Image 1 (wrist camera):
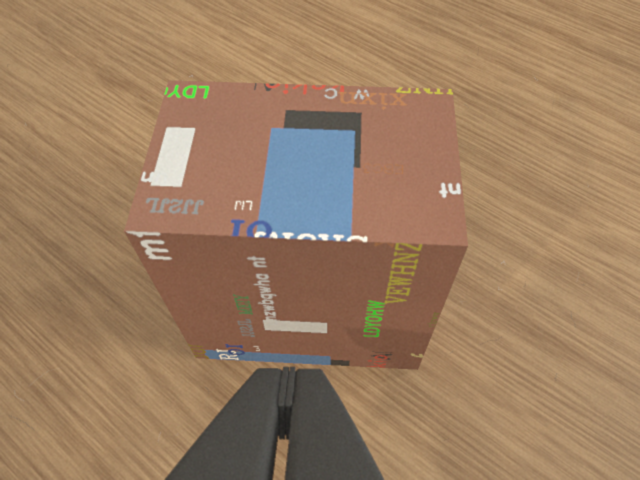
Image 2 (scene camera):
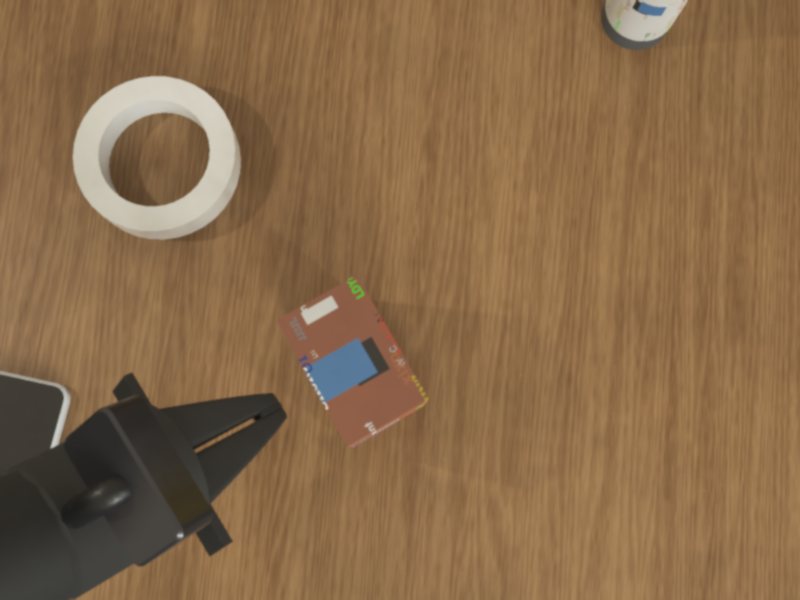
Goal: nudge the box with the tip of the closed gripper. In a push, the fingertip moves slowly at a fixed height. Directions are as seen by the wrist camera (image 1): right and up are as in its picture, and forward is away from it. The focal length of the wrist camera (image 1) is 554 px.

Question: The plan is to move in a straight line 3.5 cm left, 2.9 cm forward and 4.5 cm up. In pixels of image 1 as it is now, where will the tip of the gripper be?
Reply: [185, 219]

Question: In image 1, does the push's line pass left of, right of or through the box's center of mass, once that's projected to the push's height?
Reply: Left of it

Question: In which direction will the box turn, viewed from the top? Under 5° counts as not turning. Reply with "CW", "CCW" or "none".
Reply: CW

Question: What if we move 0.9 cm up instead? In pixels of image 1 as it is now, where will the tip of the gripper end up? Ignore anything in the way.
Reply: [289, 349]

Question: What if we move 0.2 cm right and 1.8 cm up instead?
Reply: [297, 315]
